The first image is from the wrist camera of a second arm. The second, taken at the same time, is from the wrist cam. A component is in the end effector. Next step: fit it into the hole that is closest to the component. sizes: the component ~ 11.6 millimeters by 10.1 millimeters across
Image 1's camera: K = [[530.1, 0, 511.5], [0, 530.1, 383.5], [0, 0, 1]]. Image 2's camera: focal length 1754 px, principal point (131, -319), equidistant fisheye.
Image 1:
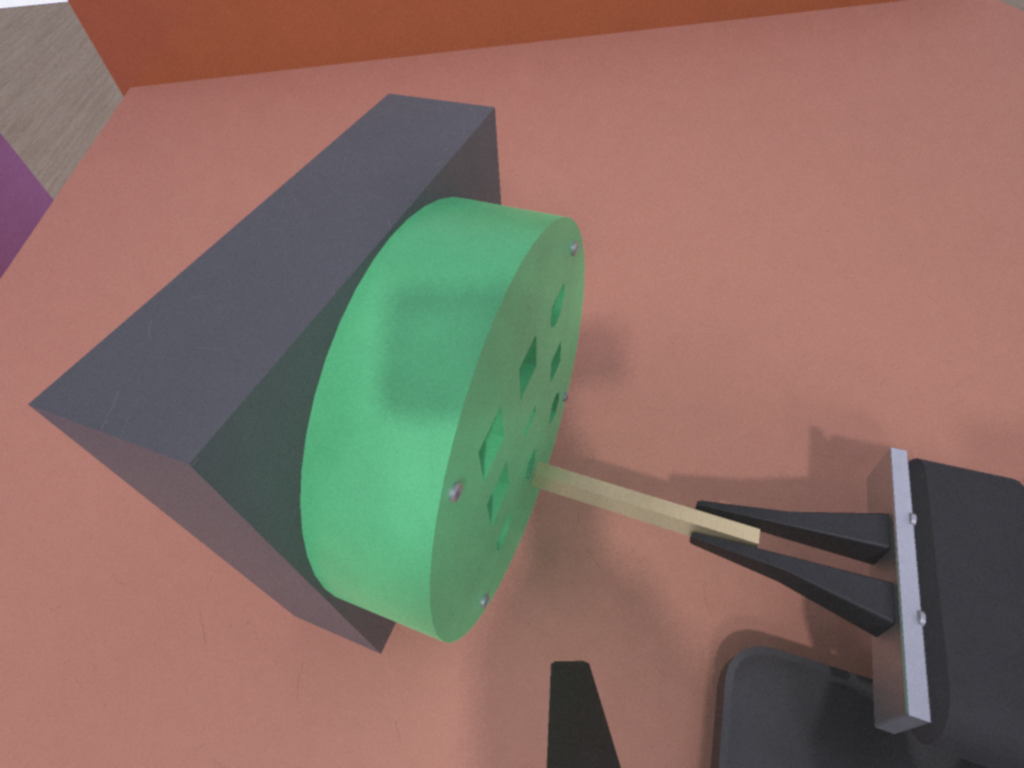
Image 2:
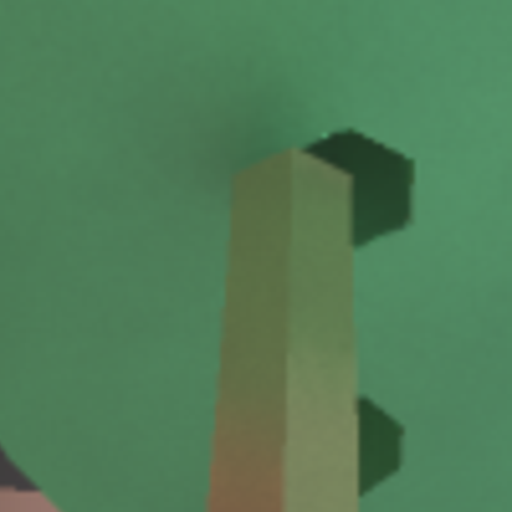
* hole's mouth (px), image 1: (531, 464)
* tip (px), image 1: (536, 473)
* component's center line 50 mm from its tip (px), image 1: (659, 512)
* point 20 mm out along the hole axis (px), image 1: (578, 479)
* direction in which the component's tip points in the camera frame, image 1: [-0.93, -0.25, 0.25]
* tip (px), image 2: (291, 202)
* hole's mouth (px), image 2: (344, 193)
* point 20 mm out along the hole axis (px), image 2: (348, 325)
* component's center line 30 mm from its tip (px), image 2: (286, 417)
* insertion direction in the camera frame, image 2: [0.09, -0.27, 0.96]
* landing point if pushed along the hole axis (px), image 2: (291, 186)
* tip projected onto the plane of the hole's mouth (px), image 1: (530, 472)
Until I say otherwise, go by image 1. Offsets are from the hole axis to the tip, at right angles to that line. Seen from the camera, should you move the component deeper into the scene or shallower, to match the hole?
Shallower
